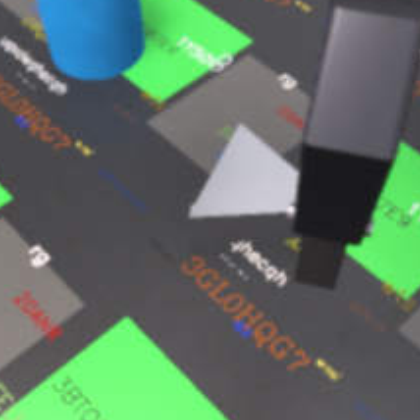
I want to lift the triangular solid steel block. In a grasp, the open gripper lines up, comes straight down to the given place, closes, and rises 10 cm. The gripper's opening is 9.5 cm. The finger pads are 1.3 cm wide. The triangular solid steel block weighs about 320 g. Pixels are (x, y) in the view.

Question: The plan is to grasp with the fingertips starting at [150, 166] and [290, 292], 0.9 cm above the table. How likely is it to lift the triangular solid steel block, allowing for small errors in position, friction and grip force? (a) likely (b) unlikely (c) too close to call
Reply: c
